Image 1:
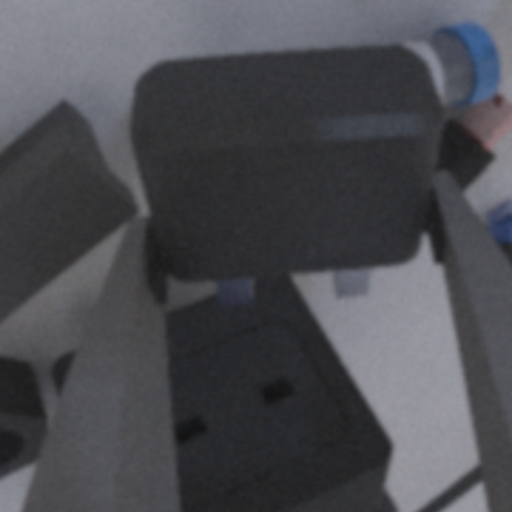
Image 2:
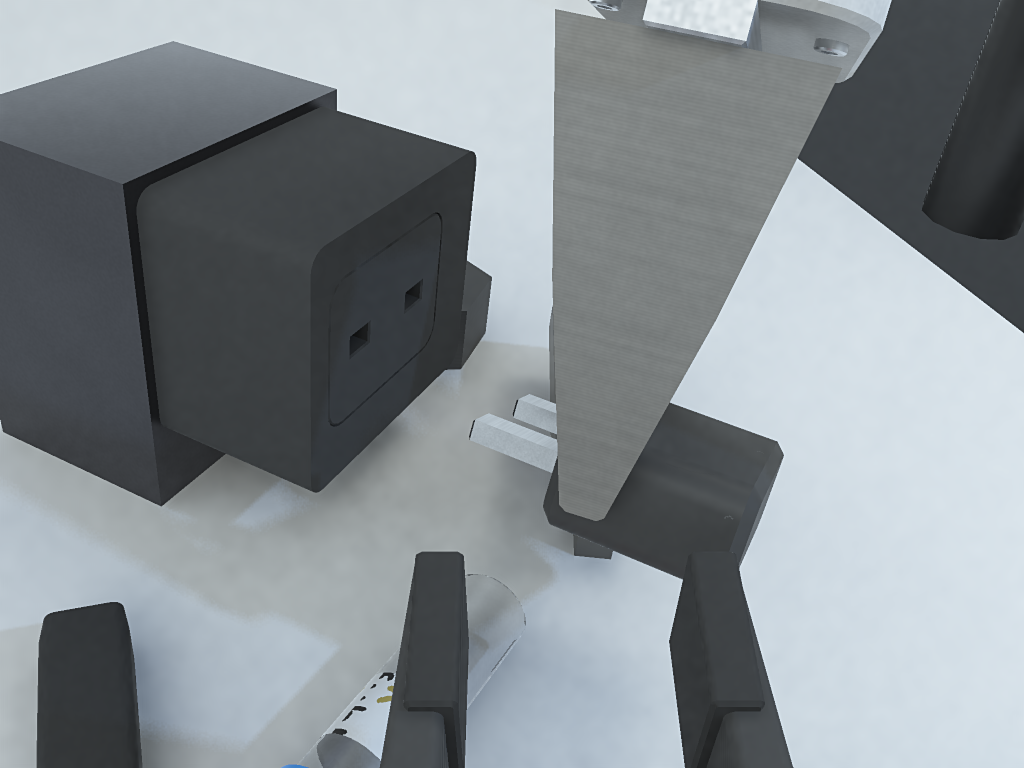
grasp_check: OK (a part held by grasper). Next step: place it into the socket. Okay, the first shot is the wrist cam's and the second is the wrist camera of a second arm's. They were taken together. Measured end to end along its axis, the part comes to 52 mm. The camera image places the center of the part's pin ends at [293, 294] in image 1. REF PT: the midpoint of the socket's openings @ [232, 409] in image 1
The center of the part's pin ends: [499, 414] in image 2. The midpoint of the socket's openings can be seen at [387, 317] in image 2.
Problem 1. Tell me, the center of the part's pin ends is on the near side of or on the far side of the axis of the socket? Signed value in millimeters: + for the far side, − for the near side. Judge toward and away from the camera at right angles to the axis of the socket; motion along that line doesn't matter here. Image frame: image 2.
-13.4
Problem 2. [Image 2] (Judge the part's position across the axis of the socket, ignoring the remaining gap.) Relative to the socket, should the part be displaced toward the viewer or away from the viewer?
Away from the viewer
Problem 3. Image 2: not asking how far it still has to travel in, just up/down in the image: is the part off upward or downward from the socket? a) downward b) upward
a
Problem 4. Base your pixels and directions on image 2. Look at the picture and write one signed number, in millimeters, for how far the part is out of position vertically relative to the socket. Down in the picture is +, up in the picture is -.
+10.6 mm
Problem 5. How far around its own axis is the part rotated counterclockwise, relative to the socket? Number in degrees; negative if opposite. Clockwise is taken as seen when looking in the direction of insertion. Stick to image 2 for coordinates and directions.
-21
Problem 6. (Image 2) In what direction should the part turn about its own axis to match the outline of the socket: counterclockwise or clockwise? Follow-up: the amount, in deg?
21° counterclockwise
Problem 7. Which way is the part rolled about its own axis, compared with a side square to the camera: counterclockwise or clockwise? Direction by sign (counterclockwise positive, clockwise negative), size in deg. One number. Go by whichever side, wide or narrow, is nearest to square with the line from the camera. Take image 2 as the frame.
+18
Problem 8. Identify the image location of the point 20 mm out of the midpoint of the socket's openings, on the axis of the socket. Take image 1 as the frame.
[222, 369]
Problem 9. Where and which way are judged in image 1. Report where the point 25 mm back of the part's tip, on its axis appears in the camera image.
[289, 209]
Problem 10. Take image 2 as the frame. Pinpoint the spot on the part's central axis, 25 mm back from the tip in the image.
[619, 461]
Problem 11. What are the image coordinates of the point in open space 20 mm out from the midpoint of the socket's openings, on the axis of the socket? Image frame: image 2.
[469, 347]
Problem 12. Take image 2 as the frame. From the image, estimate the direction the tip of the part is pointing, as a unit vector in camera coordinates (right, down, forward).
[-0.90, -0.33, 0.29]
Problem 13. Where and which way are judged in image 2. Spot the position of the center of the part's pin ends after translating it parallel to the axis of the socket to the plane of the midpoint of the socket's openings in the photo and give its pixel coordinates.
[343, 354]
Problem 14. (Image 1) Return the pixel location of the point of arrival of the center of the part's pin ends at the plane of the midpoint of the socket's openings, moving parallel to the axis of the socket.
[298, 378]
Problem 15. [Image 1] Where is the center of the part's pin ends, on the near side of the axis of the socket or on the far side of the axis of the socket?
far side
